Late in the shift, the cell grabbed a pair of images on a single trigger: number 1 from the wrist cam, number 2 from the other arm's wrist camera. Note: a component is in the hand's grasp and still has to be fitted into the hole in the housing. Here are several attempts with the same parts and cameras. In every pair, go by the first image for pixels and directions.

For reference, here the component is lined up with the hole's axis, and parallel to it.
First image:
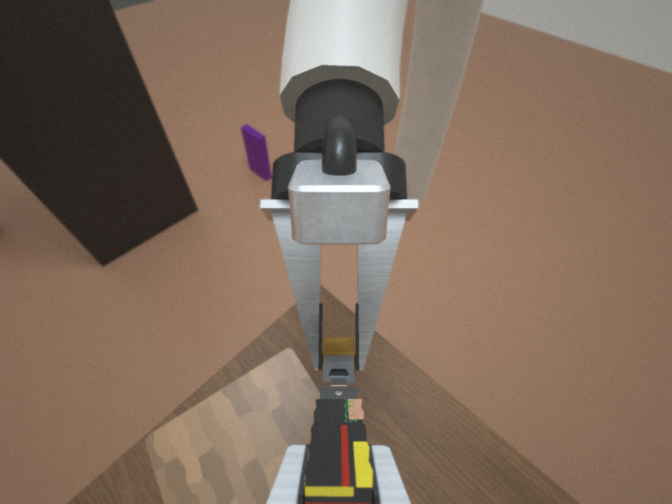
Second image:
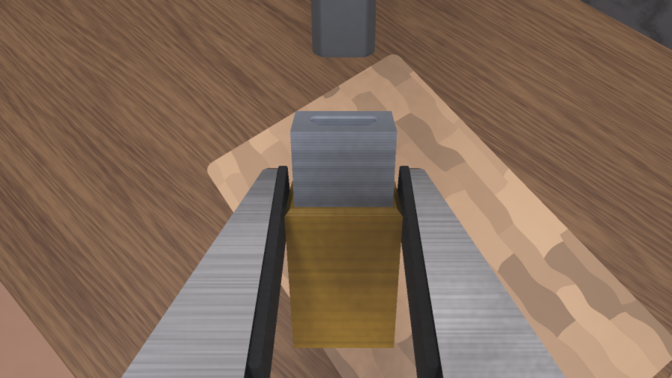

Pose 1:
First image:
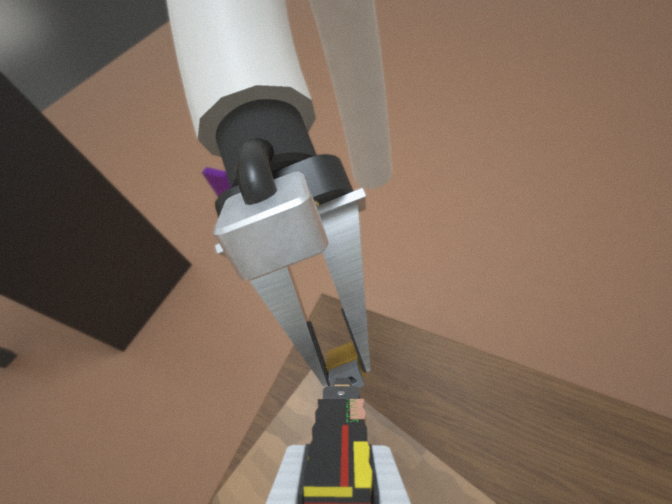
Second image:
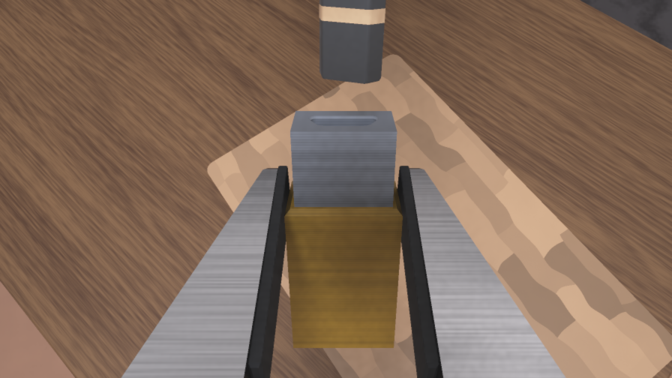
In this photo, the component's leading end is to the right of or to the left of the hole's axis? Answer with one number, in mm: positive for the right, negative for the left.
-2.0
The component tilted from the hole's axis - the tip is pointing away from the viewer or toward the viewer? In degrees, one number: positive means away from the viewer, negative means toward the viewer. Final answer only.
0
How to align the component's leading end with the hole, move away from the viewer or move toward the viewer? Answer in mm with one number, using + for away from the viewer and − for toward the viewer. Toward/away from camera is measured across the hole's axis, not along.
4.3
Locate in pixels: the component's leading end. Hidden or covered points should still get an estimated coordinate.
x=342, y=380

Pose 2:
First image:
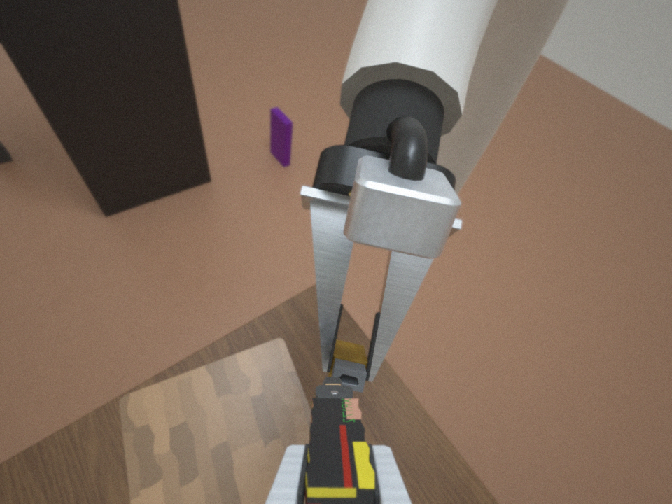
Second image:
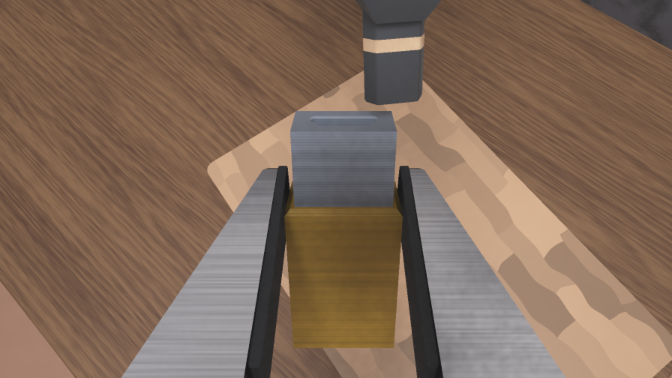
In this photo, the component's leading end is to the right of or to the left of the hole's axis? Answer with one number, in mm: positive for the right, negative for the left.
-7.9
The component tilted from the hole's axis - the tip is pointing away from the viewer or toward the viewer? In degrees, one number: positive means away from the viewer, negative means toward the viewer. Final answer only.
-1
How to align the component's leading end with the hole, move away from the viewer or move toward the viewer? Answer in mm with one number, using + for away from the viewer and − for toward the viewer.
1.6
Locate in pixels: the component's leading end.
x=332, y=379
